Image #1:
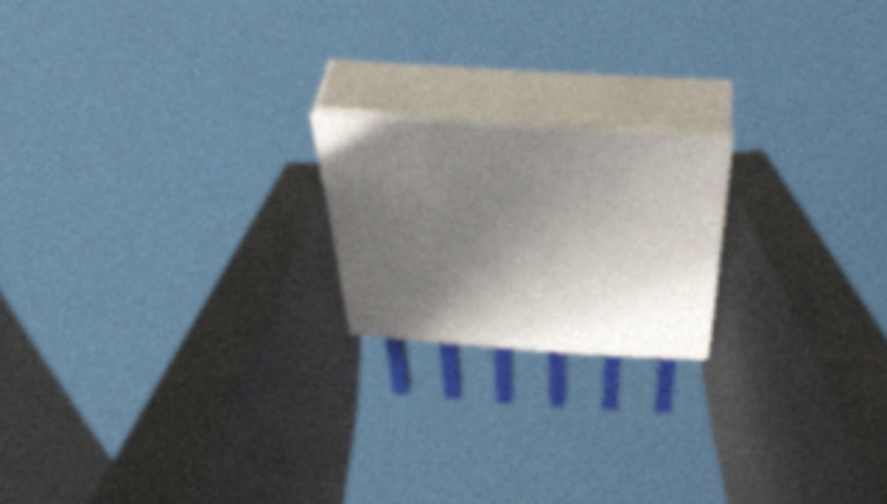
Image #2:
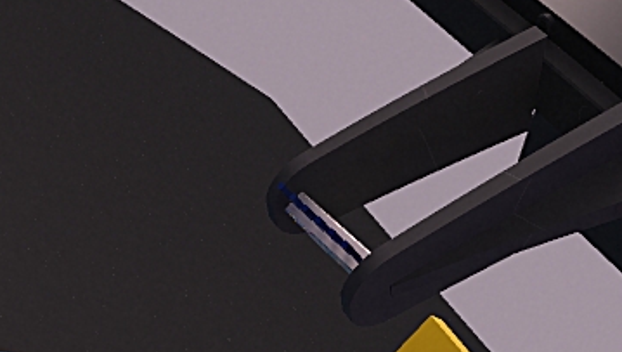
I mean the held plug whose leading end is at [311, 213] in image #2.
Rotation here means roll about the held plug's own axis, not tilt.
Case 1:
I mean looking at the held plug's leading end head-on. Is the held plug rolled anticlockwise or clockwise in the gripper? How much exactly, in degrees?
7° anticlockwise
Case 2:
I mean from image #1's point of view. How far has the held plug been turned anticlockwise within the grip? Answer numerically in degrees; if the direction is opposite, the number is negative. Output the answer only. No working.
-7
